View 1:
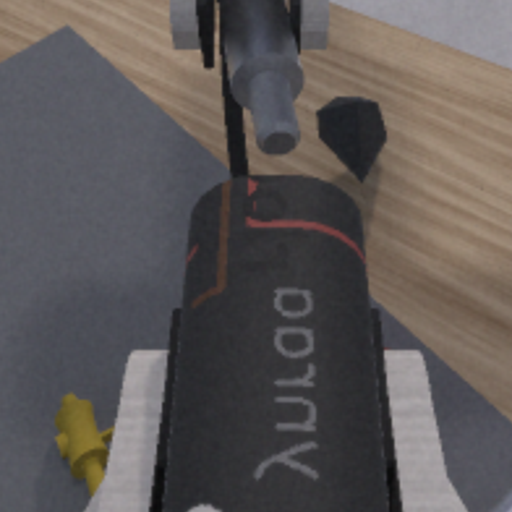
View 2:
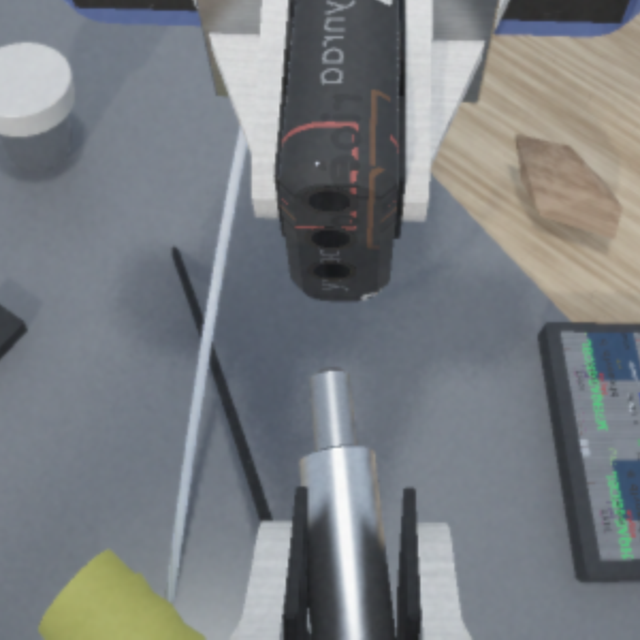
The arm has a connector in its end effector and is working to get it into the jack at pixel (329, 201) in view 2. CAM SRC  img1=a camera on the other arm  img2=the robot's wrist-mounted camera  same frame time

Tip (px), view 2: (329, 372)
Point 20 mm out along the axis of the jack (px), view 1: (286, 78)
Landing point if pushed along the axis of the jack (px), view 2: (335, 234)
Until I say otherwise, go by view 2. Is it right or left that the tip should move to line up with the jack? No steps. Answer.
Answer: Left
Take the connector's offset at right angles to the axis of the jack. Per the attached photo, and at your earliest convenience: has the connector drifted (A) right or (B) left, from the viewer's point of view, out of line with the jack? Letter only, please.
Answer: A
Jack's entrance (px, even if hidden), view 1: (287, 210)
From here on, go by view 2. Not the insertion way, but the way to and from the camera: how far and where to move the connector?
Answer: 10.3 mm closer to the camera
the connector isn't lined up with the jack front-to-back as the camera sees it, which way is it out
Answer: back, away from the camera
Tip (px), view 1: (279, 143)
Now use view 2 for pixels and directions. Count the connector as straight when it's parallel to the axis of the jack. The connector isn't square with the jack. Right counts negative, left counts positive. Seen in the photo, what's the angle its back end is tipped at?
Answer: -8°
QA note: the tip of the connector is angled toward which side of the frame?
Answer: Left
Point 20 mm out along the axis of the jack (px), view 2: (321, 342)
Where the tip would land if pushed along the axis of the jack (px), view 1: (280, 283)
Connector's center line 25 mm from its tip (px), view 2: (348, 582)
